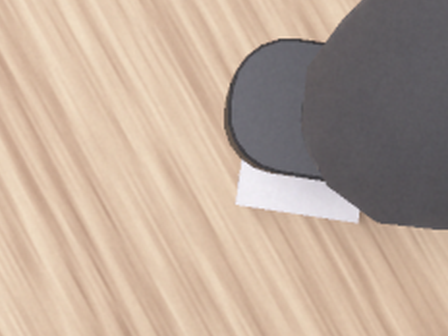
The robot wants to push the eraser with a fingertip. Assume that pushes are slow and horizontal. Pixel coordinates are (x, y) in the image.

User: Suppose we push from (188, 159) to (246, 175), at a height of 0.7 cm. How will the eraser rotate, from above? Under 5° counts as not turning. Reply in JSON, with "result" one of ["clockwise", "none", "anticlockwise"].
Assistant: {"result": "none"}
